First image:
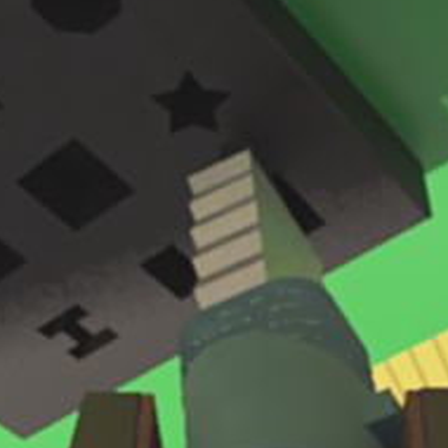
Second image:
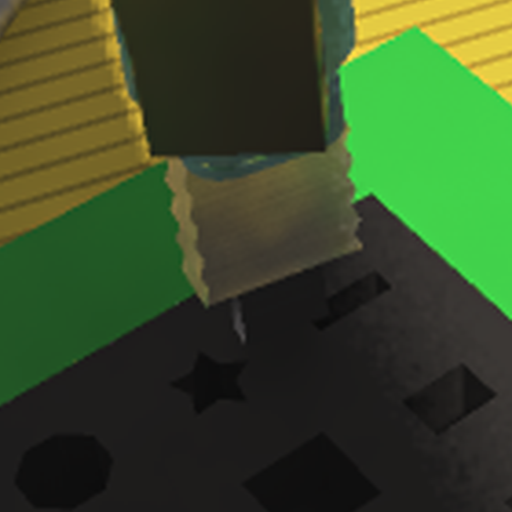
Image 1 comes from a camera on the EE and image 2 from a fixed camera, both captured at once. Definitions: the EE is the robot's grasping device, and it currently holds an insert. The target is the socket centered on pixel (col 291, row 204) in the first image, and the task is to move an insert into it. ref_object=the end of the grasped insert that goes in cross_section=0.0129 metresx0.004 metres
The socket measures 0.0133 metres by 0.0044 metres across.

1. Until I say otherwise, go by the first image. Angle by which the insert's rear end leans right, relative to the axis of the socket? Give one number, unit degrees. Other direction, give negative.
5
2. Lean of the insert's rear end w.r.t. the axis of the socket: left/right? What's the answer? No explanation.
right
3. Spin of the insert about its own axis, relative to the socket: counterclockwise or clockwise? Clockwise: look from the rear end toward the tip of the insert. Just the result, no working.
clockwise
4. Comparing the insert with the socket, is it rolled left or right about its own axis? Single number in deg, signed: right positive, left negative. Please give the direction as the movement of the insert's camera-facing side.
11
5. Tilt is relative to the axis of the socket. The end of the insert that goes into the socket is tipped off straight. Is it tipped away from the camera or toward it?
away
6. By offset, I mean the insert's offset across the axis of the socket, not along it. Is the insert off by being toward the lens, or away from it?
Toward the lens, 9.1 mm.
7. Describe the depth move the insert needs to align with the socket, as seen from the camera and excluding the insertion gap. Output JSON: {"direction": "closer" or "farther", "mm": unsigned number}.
{"direction": "farther", "mm": 9.1}
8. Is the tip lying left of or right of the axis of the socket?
left
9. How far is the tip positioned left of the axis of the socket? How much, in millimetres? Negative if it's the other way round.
6.1
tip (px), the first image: (251, 168)
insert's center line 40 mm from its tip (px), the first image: (278, 369)
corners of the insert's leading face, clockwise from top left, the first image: (220, 144), (243, 133), (280, 191), (258, 202)
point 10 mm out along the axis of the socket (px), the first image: (293, 248)
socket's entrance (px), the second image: (347, 300)
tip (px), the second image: (282, 323)
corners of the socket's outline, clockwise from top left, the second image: (301, 313), (374, 270), (392, 287), (319, 331)
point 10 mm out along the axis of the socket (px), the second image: (343, 254)
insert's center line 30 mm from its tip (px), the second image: (259, 164)
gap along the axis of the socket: 2.4 mm
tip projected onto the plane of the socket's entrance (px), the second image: (283, 334)
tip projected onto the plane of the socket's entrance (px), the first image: (251, 158)
